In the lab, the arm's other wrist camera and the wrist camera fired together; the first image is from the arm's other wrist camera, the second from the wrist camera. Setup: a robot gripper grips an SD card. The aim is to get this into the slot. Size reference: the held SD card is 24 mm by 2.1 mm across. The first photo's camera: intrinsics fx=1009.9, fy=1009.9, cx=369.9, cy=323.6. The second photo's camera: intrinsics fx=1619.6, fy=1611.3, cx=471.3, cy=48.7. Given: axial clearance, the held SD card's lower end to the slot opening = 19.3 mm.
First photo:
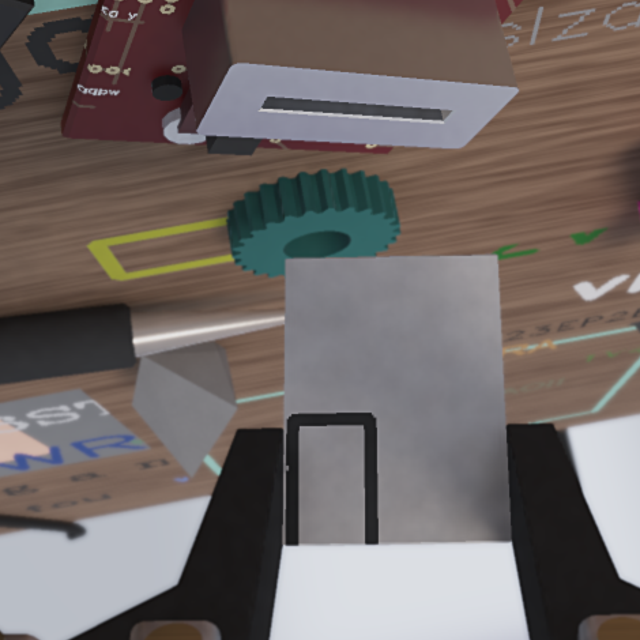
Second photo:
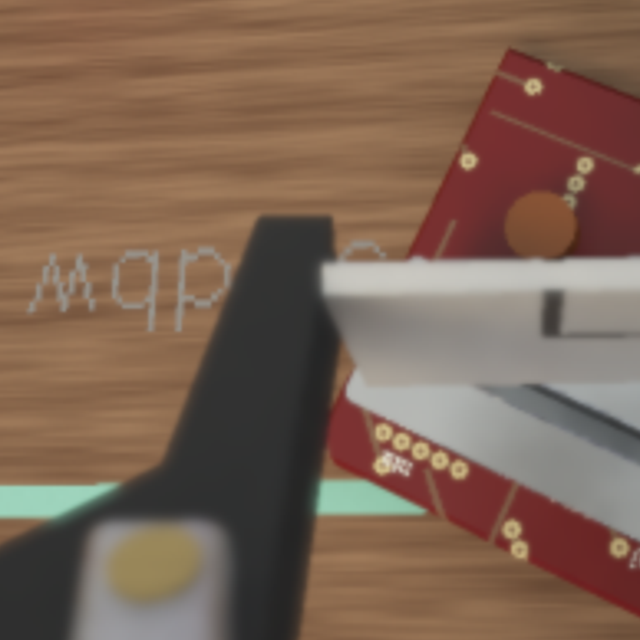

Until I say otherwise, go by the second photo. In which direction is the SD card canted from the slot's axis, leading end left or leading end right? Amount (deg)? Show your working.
Leading end at (513, 372)
30 mm back along its center line: (512, 283)
If it were straight, that would be at (432, 300)
The difference has a component of 78.4 px right
At about 15.23 px/mm, that's 78.4 / 15.23 = 5.1 mm
Its back end leans asin(5.1 / 30) = 10° that way, so its leading end points left
Answer: Left, 10°
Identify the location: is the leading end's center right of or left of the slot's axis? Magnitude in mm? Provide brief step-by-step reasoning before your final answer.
Leading end at (513, 372), slot at (549, 404)
Gap along the axis ≈ 19.3 mm
Pushed straight in, it lands at (550, 404)
Its miss has a component of 0.6 px right
Scale that way ≈ 10.7 px/mm
Offset = 0.6 / 10.7 = 0.1 mm
Answer: Right, 0.1 mm
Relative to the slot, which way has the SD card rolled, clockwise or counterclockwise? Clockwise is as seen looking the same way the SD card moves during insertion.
Counterclockwise
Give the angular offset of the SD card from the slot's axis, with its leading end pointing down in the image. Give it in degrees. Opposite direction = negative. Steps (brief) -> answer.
Leading end at (513, 372)
30 mm back along its center line: (512, 283)
If it were straight, that would be at (432, 300)
The difference has a component of 15.1 px up in the image
At about 15.29 px/mm, that's 15.1 / 15.29 = 1.0 mm
Its back end leans asin(1.0 / 30) = 2° that way, so its leading end points down in the image
Answer: 2
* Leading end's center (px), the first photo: (391, 258)
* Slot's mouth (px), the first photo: (361, 110)
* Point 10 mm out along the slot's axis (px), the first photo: (376, 185)
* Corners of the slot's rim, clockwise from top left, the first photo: (268, 97), (454, 111), (443, 122), (260, 110)
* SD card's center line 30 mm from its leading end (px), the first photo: (396, 525)
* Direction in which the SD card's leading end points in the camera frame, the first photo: [-0.01, -0.96, 0.27]
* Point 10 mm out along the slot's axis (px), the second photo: (532, 388)
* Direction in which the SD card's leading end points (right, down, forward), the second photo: [0.03, 0.38, 0.93]
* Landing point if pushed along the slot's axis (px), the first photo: (360, 110)
